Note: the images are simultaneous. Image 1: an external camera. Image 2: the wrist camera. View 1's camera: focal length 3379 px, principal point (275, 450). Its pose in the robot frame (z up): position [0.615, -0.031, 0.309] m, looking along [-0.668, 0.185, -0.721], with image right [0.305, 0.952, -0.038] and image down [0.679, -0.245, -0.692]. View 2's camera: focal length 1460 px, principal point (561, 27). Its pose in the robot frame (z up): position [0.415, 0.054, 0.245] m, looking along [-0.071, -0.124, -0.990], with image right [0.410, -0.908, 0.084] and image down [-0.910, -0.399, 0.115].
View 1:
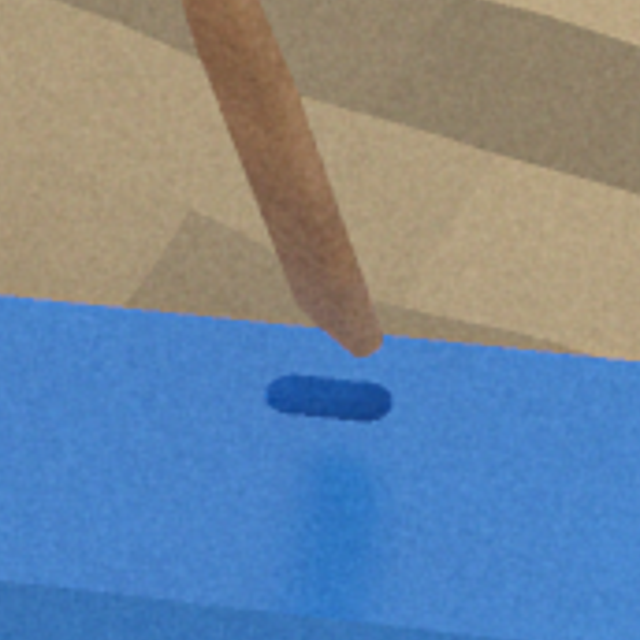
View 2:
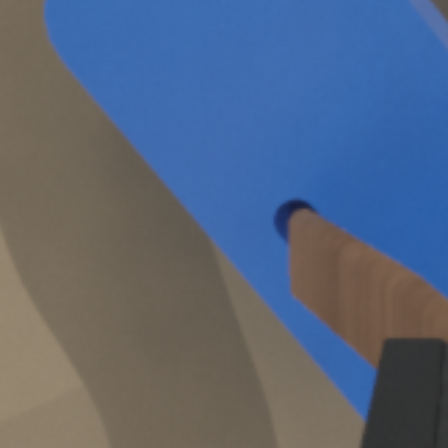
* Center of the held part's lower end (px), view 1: (346, 335)
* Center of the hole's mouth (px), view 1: (329, 398)
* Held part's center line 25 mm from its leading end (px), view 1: (302, 218)
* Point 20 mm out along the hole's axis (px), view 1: (324, 268)
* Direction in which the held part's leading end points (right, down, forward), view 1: [0.20, 0.46, 0.87]
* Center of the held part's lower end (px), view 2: (298, 250)
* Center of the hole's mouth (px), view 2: (314, 242)
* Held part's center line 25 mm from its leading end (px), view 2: (342, 282)
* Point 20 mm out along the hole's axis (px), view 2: (301, 282)
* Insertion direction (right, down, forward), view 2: [-0.08, -0.12, 0.99]
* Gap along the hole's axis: 10 mm
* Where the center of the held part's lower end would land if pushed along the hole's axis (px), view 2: (304, 231)
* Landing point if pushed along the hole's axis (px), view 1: (348, 399)
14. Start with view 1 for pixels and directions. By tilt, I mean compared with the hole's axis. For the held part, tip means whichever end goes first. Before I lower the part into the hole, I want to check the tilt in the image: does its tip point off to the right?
Yes
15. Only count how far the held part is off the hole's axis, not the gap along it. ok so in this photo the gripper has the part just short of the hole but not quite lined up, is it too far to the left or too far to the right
too far to the right
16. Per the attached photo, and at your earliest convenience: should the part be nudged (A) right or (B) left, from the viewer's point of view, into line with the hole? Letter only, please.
B
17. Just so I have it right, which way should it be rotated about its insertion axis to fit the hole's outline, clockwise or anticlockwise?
Anticlockwise
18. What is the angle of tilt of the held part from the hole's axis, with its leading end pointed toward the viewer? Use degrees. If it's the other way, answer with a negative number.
-15.7
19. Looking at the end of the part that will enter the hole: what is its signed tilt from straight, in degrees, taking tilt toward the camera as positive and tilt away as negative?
-15.7°
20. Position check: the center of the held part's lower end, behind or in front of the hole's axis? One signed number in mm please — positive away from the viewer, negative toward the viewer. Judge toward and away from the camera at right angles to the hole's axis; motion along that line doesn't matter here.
0
